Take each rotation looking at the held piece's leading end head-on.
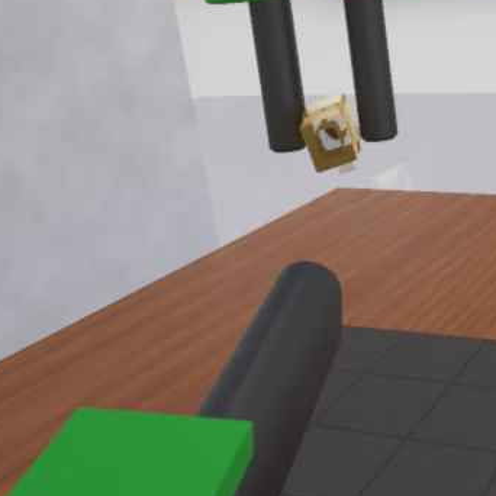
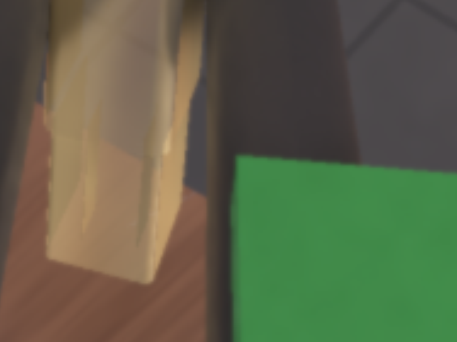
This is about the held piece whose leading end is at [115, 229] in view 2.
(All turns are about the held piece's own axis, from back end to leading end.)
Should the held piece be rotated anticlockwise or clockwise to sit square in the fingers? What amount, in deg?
clockwise, 12.8°
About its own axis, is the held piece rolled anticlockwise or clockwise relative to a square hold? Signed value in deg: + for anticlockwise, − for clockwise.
+12.8
